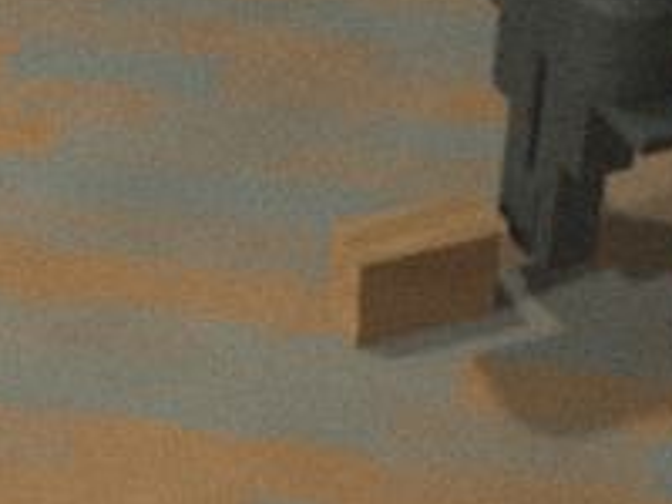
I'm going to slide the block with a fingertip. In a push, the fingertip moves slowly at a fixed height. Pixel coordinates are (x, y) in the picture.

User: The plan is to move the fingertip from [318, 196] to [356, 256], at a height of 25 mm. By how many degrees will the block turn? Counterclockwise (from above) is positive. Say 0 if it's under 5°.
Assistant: 46
